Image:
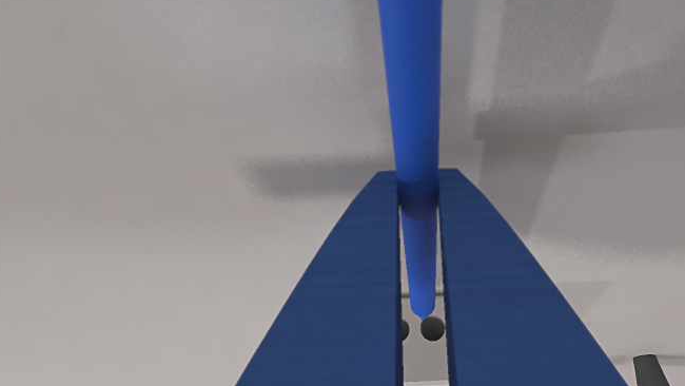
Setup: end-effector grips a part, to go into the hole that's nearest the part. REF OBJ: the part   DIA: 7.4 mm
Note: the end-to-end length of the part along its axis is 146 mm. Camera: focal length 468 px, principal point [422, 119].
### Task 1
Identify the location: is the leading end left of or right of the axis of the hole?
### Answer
Left

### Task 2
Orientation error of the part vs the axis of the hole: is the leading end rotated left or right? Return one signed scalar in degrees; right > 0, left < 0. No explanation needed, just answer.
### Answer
0
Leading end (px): [423, 320]
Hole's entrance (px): [432, 327]
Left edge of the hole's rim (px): [420, 327]
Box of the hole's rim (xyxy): [420, 314, 445, 341]
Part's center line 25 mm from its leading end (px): [422, 293]
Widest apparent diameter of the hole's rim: 26 px
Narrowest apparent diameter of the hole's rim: 25 px
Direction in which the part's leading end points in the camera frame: [0.01, 0.63, 0.78]

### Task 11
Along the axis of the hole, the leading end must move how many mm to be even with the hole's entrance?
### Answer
Hard to tell from nearly end-on: roughly 0 to 12 mm. A side view would help.
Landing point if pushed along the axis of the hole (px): [423, 327]
